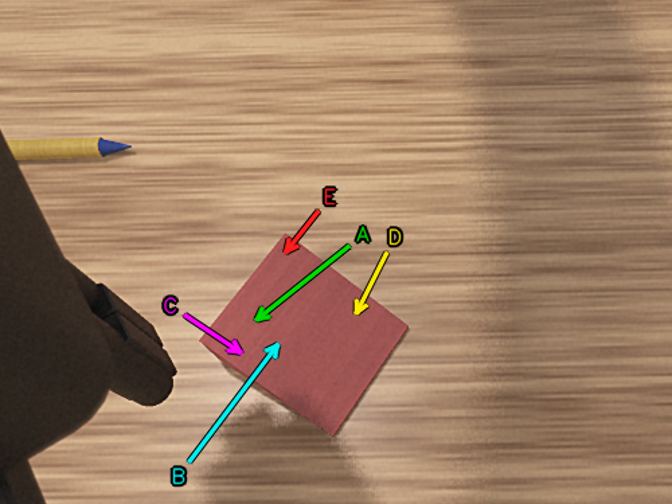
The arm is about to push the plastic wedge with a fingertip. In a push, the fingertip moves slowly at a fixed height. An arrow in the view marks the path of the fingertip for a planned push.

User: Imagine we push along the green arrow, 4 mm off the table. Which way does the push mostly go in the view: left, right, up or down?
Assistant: left

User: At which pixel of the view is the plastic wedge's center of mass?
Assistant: [295, 327]

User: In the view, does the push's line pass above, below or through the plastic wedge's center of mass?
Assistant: Above it

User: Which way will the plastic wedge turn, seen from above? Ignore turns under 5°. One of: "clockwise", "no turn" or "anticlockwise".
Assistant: anticlockwise
